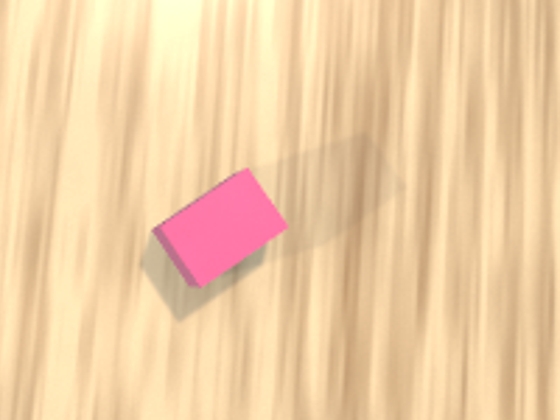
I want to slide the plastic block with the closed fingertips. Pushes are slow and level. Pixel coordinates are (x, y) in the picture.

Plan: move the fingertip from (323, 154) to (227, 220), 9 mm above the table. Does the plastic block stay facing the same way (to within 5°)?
Yes.
